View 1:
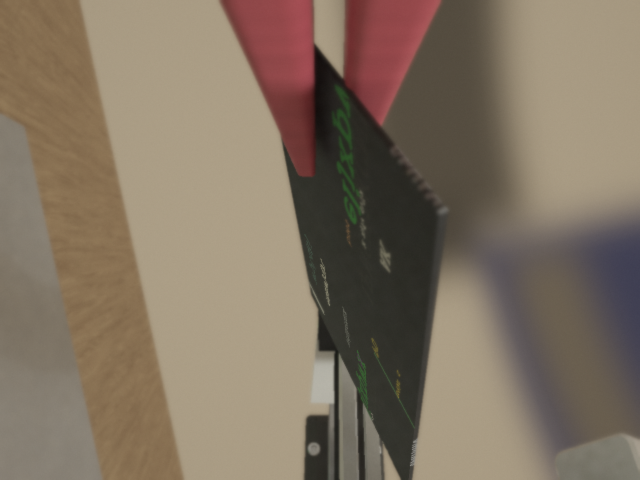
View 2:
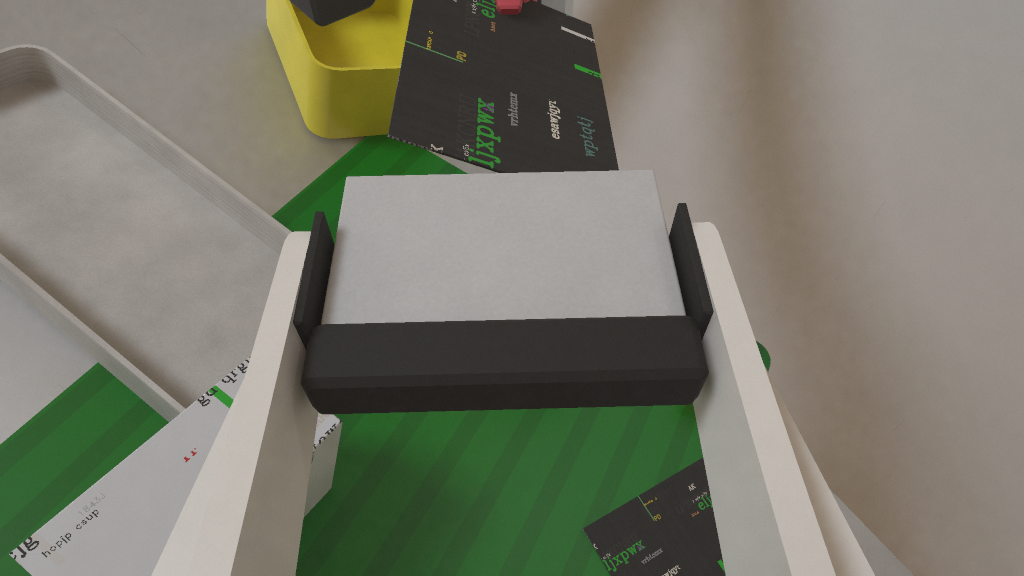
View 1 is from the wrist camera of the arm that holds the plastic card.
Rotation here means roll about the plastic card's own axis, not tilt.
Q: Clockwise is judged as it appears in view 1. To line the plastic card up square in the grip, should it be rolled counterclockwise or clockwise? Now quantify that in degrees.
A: clockwise, 23°

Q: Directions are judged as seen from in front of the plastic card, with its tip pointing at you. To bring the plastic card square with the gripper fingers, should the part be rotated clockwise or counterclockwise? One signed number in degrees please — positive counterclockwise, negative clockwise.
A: 23

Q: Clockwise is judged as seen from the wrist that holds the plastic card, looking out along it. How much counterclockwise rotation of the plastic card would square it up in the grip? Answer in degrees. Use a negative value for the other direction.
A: -23

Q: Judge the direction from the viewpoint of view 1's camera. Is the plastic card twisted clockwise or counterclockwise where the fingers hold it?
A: counterclockwise
